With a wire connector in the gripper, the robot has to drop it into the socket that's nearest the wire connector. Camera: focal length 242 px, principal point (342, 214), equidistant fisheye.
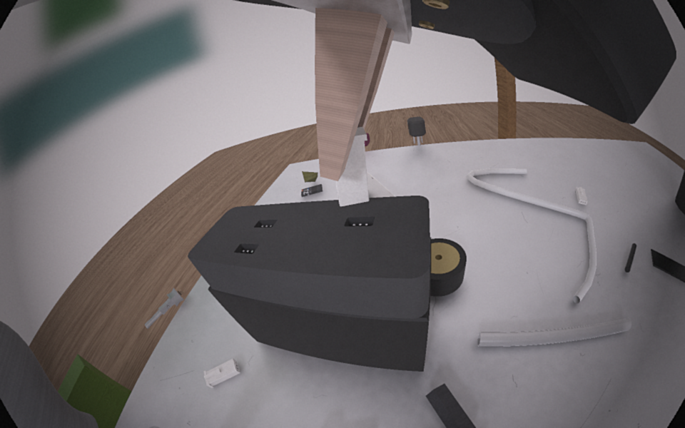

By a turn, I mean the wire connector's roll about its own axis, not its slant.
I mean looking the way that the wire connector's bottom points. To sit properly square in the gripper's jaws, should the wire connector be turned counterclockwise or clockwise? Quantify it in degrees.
22.4° clockwise
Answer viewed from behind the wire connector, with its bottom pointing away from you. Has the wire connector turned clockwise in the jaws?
No
